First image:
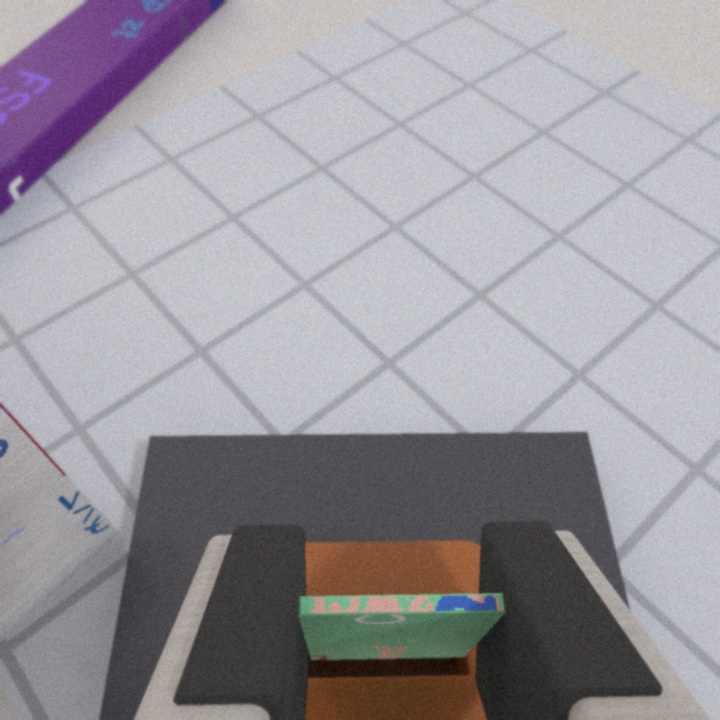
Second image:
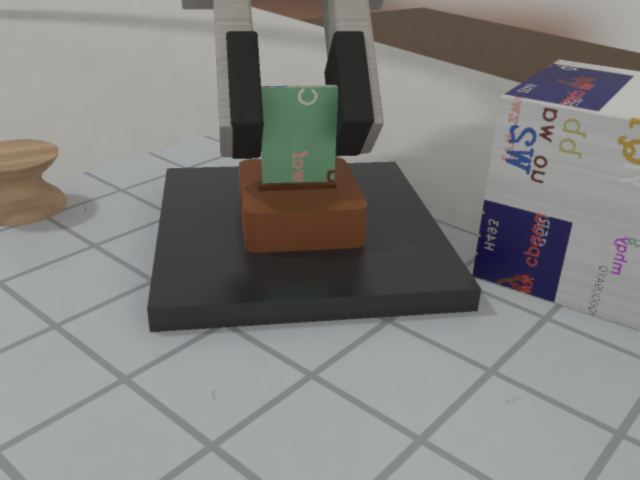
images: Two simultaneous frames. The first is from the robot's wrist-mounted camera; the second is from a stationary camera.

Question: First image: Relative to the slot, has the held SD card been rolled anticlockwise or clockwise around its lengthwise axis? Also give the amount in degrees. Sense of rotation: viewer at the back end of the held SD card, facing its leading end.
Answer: 0°
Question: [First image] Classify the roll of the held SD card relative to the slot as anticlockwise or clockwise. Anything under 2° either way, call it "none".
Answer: none
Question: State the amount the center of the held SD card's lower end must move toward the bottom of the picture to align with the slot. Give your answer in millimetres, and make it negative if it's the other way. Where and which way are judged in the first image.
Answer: 1
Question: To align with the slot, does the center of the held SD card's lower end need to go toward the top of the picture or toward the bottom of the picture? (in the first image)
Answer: down
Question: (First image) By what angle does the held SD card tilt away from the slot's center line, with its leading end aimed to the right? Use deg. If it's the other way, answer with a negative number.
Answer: 0
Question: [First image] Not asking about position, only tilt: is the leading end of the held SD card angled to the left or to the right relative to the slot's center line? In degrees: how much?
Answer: 0°
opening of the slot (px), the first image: x=386, y=661
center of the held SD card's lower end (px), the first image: x=387, y=651
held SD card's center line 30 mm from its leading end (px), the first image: x=401, y=607
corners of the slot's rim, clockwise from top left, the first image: x=305, y=648, x=467, y=645, x=470, y=674, x=304, y=677
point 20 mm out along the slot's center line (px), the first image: x=394, y=637
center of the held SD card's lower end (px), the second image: x=298, y=181
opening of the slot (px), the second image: x=297, y=186
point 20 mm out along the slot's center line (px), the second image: x=298, y=129
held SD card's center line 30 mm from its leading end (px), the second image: x=299, y=92
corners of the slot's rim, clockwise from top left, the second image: x=258, y=185, x=335, y=182, x=337, y=188, x=259, y=190
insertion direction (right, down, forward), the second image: [-0.03, 0.88, 0.47]
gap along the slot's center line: 2 mm
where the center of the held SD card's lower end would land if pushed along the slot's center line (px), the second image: x=298, y=188
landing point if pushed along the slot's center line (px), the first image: x=386, y=653
